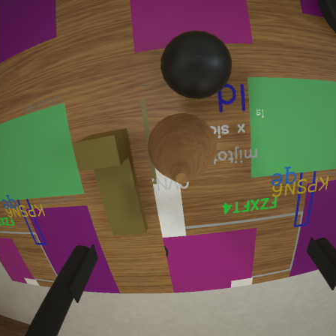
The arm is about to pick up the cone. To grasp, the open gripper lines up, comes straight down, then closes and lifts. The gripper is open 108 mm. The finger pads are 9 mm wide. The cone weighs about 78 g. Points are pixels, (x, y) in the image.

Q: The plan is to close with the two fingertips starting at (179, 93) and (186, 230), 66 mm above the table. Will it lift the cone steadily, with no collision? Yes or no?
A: Yes
